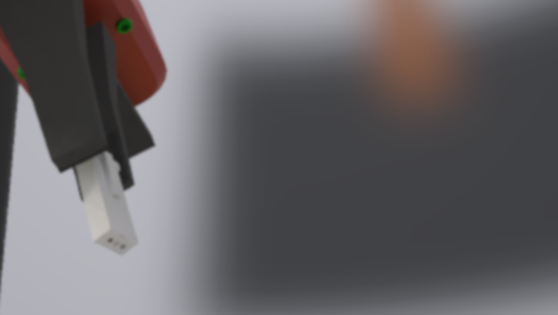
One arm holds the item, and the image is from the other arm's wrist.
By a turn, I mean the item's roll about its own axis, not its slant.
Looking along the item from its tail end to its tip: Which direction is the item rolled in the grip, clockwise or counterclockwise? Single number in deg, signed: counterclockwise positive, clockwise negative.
-17.6

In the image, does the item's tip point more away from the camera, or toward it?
toward

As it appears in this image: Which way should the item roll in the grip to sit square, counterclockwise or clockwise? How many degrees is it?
17.6° clockwise

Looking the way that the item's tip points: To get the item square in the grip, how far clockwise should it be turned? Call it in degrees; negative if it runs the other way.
-17.6

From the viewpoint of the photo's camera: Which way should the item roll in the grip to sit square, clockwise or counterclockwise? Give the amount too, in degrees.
17.6° clockwise
